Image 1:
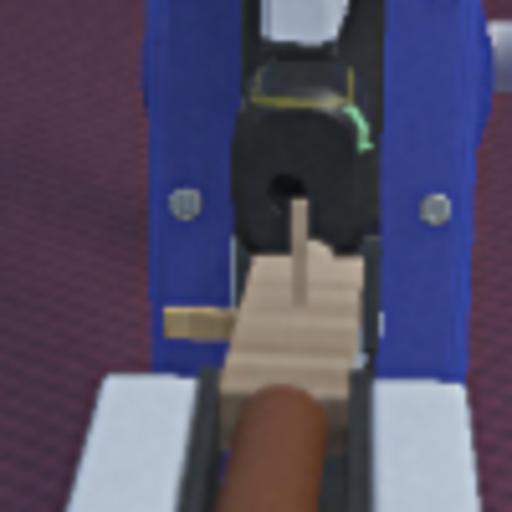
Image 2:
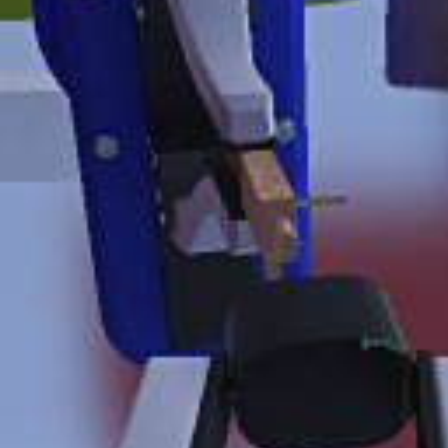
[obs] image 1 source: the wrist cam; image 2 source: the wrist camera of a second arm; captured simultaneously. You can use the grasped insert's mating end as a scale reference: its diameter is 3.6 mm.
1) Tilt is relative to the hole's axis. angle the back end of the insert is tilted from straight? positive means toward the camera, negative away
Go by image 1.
-4°

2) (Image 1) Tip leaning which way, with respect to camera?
Toward the camera.

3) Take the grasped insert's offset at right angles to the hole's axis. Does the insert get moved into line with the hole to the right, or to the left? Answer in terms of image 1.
left

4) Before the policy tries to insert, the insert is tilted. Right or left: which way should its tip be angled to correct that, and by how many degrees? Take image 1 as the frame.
Left, 2 degrees

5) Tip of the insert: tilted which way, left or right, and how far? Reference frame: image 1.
2° to the right

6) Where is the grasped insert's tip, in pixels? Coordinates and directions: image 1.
(313, 258)

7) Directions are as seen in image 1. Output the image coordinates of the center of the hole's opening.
(287, 193)

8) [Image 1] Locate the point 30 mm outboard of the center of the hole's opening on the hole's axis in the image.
(272, 304)

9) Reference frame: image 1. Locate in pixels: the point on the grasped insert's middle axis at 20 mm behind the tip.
(294, 361)

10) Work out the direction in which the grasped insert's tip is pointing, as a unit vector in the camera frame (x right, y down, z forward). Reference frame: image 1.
[0.05, -0.45, 0.89]

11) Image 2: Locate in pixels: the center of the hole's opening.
(302, 334)

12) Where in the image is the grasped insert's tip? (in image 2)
(285, 244)

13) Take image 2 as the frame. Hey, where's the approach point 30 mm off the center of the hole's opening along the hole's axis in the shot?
(278, 230)

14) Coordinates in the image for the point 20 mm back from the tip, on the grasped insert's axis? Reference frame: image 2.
(264, 194)

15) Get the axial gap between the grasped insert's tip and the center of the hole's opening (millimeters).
18.6

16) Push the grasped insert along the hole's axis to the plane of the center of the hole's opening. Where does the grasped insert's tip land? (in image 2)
(301, 311)

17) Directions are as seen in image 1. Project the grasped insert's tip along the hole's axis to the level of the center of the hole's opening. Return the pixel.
(317, 194)
